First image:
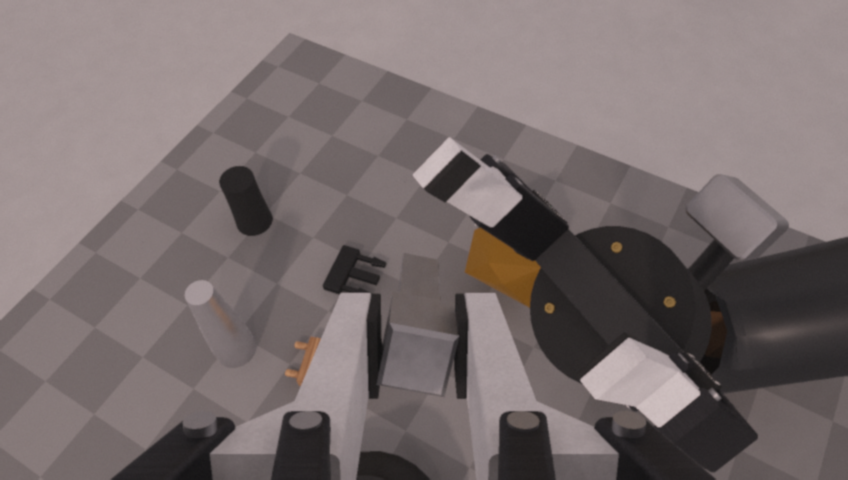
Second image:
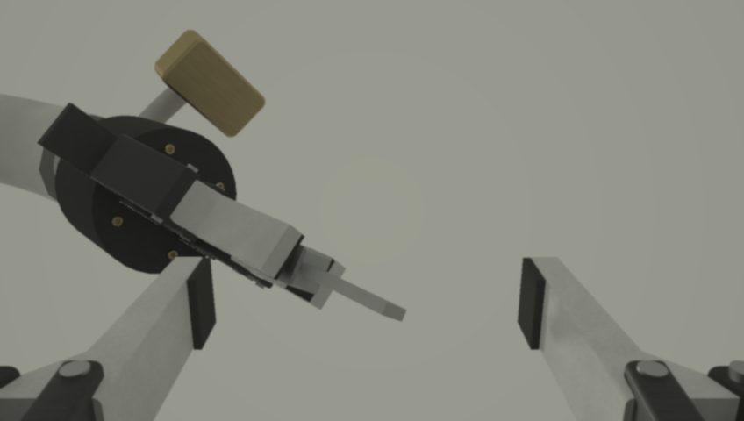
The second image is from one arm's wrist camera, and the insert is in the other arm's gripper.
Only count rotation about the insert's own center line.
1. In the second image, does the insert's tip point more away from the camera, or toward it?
Toward
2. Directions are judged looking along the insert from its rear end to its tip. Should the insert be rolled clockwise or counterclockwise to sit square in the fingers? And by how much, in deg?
Counterclockwise, 12 deg
